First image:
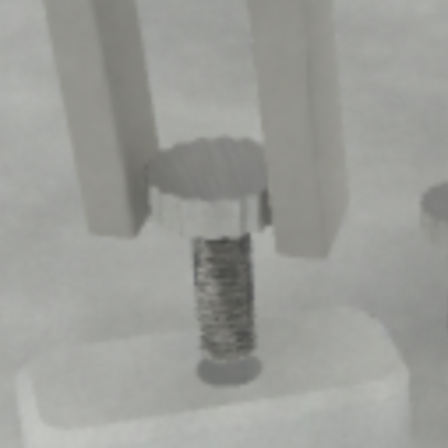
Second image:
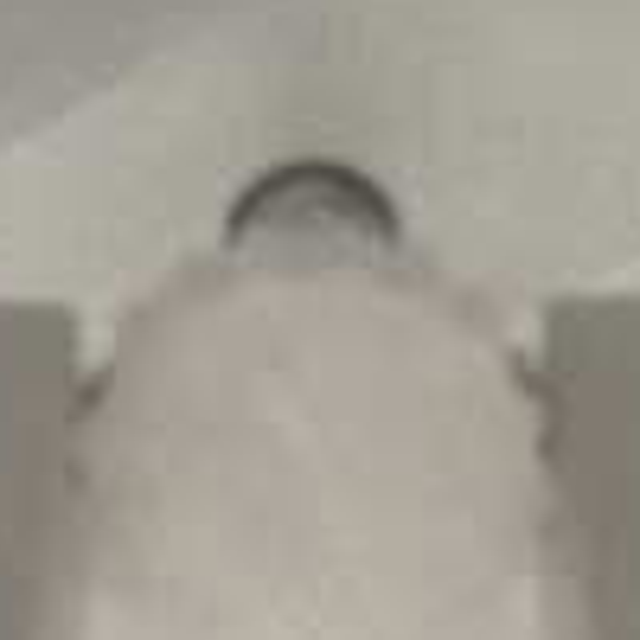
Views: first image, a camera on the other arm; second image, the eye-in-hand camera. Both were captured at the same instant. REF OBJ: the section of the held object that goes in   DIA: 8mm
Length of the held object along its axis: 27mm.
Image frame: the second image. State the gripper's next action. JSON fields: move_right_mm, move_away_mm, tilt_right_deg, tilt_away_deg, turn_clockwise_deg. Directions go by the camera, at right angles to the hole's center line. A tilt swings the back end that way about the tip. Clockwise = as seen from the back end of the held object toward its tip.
{"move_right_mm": 0.1, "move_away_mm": 0.5, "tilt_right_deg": 0, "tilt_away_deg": 0, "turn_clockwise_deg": 0}
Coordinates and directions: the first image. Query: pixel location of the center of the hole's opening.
[228, 369]
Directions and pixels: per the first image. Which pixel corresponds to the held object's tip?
[228, 348]
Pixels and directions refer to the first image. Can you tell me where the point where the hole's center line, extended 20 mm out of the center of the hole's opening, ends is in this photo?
[221, 240]
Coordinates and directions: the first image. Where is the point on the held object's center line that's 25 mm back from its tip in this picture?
[218, 184]
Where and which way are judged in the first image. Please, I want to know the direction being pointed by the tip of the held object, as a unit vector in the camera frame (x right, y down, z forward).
[0.00, 0.87, 0.50]
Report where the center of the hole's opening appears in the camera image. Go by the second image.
[312, 245]
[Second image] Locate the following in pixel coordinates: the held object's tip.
[310, 256]
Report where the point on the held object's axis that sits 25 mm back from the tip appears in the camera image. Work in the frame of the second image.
[313, 472]
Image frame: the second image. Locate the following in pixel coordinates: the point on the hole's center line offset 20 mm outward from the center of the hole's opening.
[315, 404]
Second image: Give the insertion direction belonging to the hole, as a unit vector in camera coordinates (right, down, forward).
[-0.01, -0.46, 0.89]
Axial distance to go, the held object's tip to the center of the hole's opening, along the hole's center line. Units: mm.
3.0 mm
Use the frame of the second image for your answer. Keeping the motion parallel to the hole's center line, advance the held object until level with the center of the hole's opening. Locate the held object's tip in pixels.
[310, 236]
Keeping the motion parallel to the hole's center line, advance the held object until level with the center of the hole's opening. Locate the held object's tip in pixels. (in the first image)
[229, 367]
